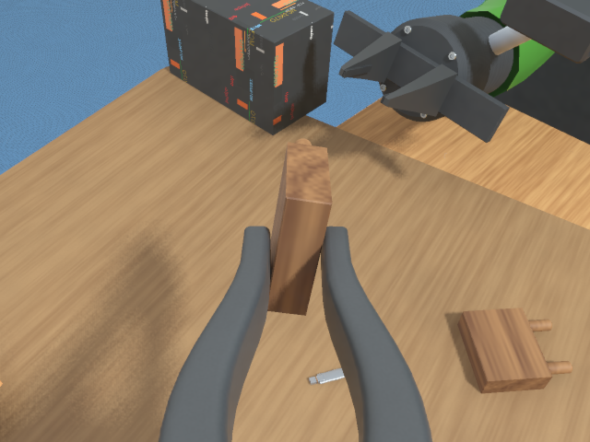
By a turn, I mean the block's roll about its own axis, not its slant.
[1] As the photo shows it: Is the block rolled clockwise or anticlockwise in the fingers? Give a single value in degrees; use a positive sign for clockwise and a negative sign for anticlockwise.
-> 9.2
